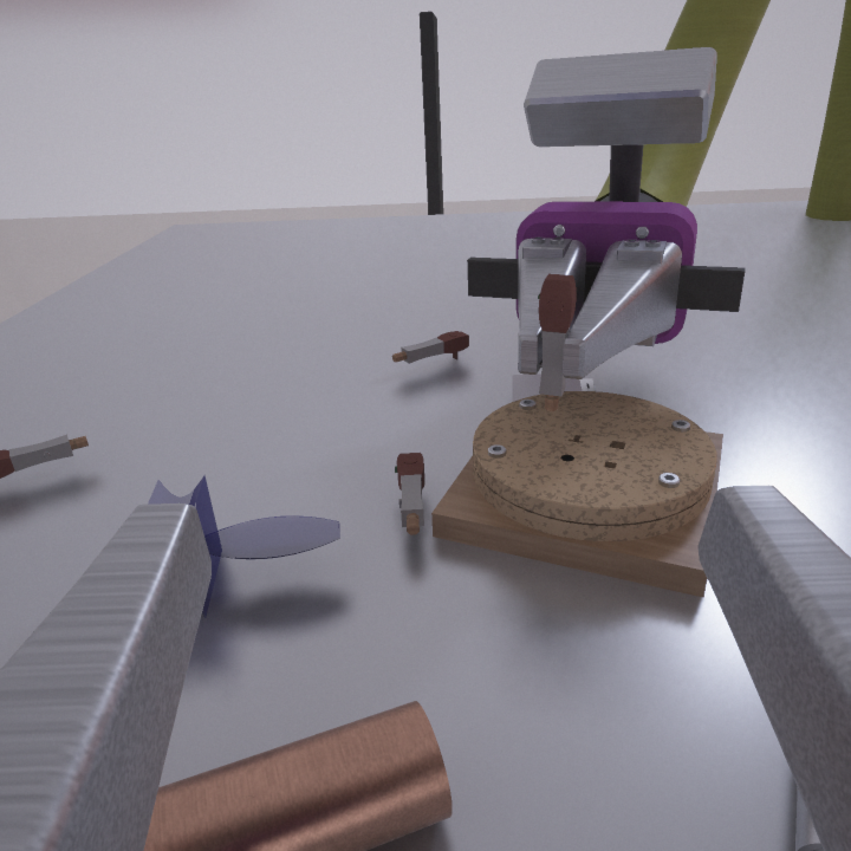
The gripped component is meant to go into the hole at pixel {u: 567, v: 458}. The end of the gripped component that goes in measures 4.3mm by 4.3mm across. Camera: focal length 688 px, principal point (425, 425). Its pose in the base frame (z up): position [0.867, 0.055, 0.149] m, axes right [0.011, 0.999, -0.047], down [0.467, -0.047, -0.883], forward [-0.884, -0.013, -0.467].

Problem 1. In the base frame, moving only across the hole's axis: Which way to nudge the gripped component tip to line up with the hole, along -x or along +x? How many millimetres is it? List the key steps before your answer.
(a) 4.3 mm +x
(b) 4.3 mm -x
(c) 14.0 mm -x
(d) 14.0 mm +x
Move right ≈ 6.4 mm, along [0.20, 0.98, 0.00]
Move to the far side ≈ -3.1 mm, along [-0.98, 0.20, 0.00]
x: 6.4 × 0.2 + -3.1 × -0.98 = 4.3 mm
Answer: a

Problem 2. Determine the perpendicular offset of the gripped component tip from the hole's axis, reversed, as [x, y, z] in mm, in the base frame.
[4.3, 5.7, 0.0]

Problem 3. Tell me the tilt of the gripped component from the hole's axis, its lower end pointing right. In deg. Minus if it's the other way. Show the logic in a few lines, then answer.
Lower end at (551, 408)
30 mm back along its center line: (556, 326)
If it were straight, that would be at (554, 326)
The difference has a component of 1.4 px right
At about 3.12 px/mm, that's 1.4 / 3.12 = 0.4 mm
Its tail end leans asin(0.4 / 30) = 1° that way, so its lower end points left
Answer: -1

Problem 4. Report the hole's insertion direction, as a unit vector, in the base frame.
[0.00, 0.00, -1.00]

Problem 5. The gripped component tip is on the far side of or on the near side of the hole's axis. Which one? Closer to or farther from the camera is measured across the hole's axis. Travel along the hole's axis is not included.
far side

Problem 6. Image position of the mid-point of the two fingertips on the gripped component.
(549, 358)

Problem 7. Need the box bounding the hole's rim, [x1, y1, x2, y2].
[560, 454, 574, 461]

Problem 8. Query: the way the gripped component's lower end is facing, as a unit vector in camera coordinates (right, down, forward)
[0.03, 0.88, 0.47]

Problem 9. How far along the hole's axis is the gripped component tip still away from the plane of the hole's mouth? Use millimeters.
17.7 mm

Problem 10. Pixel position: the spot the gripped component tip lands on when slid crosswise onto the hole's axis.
(570, 413)

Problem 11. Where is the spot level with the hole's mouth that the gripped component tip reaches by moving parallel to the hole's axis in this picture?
(549, 452)
